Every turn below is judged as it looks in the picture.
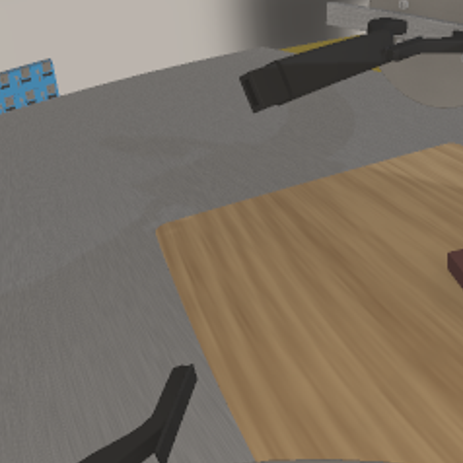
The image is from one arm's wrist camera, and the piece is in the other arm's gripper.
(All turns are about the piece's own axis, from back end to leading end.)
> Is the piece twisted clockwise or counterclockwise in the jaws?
counterclockwise
